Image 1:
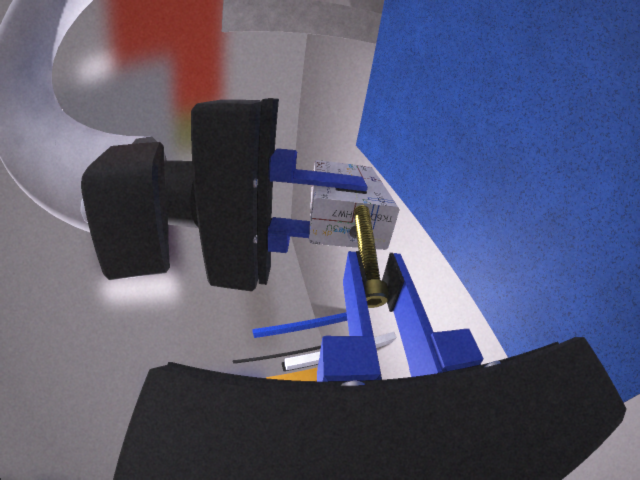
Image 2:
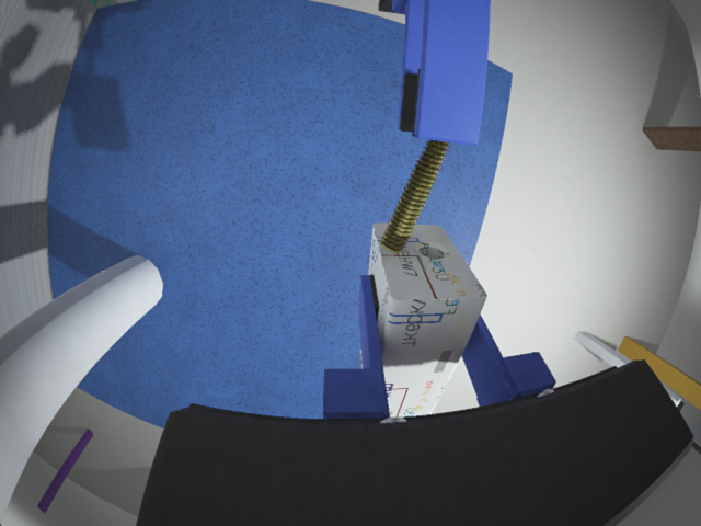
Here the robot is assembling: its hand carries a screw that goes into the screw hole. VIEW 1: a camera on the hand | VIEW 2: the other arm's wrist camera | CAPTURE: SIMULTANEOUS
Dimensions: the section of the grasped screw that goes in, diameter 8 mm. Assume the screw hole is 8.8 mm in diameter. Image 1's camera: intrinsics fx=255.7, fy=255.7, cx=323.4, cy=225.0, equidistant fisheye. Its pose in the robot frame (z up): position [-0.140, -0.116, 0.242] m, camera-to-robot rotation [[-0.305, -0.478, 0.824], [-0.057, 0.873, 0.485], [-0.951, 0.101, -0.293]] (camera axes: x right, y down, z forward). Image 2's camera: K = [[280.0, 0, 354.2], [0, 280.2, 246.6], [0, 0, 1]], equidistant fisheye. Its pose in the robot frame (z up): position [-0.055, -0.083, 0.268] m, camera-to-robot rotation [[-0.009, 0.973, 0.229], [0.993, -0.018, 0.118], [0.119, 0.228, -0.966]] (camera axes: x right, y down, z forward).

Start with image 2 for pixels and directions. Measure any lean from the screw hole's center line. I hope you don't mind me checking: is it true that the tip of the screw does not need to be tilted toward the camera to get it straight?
Yes
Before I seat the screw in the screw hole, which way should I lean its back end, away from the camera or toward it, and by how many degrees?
Toward the camera, by 6 degrees.
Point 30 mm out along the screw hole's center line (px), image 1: (366, 268)
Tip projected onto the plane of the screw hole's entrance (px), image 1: (361, 209)
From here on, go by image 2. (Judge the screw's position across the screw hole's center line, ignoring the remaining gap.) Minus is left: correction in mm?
13 mm
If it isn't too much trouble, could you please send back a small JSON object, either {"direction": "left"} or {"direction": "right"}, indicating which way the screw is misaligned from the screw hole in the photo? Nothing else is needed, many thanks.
{"direction": "left"}
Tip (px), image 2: (390, 246)
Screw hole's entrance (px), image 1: (357, 233)
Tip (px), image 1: (361, 210)
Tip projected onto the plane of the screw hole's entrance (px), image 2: (390, 250)
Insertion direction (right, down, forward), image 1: [-0.03, -0.50, 0.87]
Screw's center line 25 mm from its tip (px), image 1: (367, 249)
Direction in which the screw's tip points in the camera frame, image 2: [-0.35, 0.83, 0.44]
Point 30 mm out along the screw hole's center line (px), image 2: (448, 159)
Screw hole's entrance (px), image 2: (432, 249)
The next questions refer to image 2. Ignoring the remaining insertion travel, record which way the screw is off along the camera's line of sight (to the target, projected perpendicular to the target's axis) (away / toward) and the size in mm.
Toward, 5 mm
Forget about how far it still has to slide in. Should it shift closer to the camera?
No
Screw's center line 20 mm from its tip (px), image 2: (417, 189)
